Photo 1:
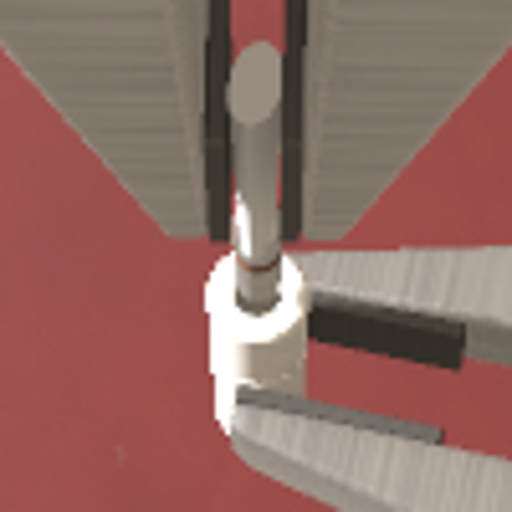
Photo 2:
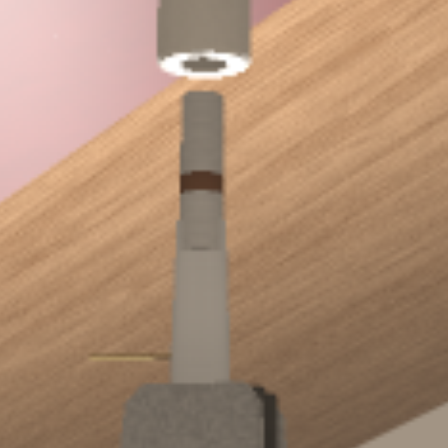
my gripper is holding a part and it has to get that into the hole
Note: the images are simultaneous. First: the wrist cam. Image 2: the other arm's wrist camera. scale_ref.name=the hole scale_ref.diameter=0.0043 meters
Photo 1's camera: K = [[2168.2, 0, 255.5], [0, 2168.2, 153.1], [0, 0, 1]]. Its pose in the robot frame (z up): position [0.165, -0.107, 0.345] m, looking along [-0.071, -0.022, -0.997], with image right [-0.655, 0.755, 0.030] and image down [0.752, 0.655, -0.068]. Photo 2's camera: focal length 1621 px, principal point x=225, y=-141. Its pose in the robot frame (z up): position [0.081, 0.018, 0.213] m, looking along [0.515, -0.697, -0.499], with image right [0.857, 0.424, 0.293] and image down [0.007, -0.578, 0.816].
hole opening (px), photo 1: x=258, y=293
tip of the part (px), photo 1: x=258, y=280
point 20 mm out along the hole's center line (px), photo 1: x=257, y=215
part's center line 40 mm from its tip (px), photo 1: x=256, y=99
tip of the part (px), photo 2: x=202, y=96
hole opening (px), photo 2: x=204, y=65
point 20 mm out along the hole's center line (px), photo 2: x=202, y=274
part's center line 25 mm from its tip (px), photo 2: x=200, y=365
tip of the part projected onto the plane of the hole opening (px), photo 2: x=202, y=65
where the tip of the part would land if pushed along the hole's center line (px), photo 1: x=258, y=291

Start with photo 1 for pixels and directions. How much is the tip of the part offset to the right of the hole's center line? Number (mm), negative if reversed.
0.0
